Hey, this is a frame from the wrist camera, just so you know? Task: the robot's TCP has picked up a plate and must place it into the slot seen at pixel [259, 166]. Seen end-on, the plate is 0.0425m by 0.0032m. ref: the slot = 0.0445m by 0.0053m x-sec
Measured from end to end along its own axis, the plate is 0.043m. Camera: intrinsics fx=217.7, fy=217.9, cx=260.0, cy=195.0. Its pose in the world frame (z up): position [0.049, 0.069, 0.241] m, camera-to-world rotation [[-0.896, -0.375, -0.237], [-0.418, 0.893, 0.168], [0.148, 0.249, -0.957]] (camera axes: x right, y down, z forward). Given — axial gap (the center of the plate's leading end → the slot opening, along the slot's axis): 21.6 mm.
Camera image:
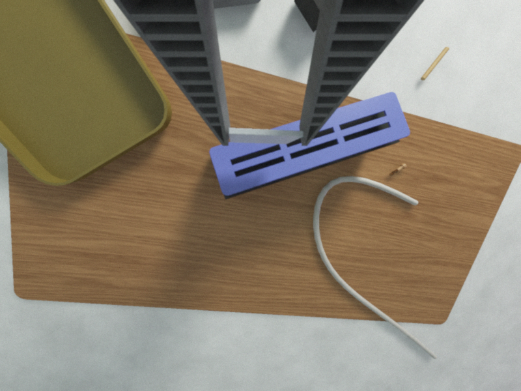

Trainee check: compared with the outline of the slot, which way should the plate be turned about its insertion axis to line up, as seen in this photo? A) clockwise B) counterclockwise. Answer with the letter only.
B
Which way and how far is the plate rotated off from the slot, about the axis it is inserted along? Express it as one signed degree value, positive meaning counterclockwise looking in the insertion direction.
-18.7°
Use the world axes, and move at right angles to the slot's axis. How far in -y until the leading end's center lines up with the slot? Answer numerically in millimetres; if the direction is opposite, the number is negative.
-12.3
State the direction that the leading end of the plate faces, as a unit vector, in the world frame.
[-0.08, 0.10, -0.99]
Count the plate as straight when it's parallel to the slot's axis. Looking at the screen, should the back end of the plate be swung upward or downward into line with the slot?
upward
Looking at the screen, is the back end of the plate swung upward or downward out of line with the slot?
downward
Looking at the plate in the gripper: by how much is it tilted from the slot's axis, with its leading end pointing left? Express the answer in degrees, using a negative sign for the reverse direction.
4.0
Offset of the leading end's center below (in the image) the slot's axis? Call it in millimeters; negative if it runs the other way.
-14.9
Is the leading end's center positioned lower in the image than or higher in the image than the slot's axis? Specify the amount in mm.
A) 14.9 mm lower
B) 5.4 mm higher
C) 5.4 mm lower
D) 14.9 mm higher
D
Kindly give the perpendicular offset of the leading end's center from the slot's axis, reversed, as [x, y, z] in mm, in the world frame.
[-7.0, 12.3, 4.8]
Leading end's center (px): (258, 141)
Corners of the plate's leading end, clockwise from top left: (230, 138), (286, 139), (286, 144), (230, 142)
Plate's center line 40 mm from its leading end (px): (266, 133)
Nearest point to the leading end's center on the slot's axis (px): (261, 160)
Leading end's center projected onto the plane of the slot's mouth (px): (257, 149)
